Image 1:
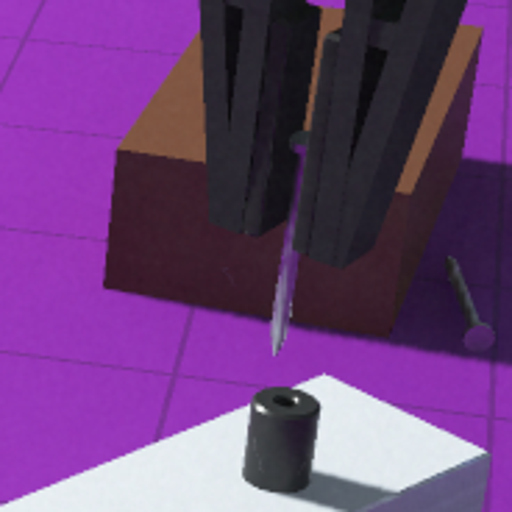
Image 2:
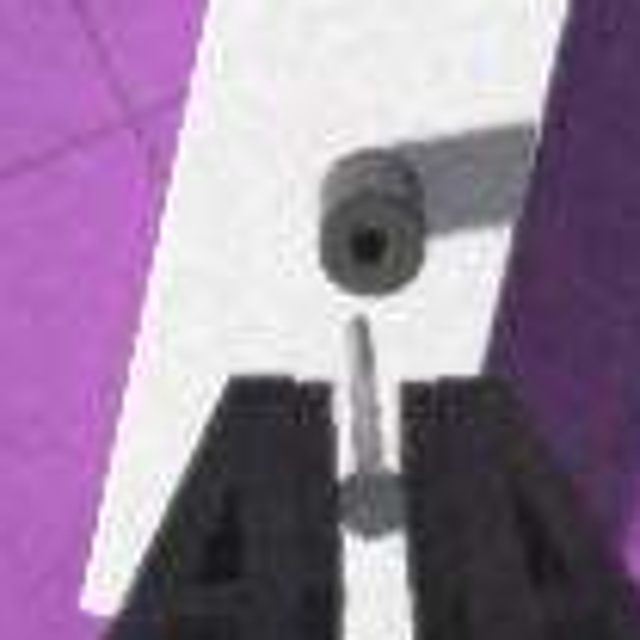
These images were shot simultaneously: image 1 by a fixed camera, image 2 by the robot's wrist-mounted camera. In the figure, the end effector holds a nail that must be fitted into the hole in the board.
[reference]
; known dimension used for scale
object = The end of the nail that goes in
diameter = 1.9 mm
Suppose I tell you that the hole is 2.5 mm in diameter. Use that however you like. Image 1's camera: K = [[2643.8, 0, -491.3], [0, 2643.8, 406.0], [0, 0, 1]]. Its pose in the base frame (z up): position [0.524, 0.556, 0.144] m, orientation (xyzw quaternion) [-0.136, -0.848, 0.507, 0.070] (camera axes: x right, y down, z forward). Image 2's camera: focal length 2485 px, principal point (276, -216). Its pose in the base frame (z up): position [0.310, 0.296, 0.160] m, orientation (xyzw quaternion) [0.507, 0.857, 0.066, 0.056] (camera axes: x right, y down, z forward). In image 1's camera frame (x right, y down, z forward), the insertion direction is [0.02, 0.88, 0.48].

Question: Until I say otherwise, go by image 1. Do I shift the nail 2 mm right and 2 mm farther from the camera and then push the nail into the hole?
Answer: Yes. It's already straight, so go ahead.
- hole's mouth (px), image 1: (286, 400)
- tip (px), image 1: (275, 355)
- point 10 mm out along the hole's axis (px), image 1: (297, 322)
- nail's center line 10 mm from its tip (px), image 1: (287, 277)
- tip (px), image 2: (357, 313)
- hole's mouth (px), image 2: (371, 247)
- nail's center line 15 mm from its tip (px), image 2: (365, 413)
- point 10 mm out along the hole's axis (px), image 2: (373, 302)
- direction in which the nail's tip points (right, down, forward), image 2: [0.00, -0.19, 0.98]
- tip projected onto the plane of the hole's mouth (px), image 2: (356, 278)
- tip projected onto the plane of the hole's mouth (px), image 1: (268, 404)
